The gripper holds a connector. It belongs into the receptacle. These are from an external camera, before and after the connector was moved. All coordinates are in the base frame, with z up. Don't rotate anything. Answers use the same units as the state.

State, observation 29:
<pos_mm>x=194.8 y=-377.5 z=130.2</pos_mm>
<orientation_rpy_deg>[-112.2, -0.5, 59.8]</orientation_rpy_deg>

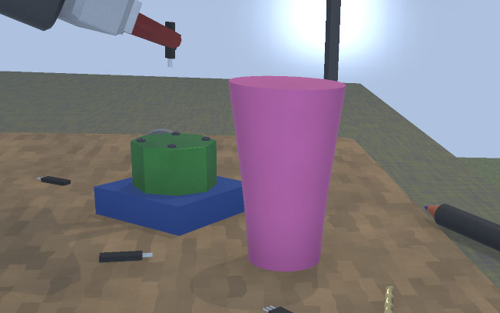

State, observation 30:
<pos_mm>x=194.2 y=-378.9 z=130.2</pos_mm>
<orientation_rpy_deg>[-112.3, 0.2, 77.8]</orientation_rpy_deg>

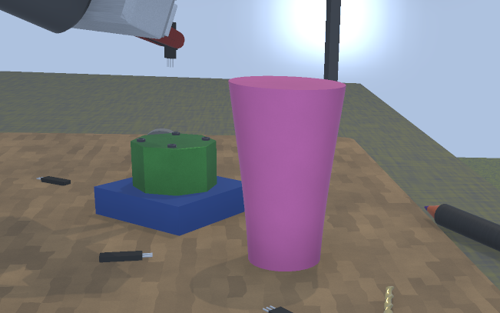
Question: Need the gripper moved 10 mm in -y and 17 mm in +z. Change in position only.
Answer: x=0.0 y=-10.0 z=17.0
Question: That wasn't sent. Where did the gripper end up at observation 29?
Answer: x=194.8 y=-377.5 z=130.2
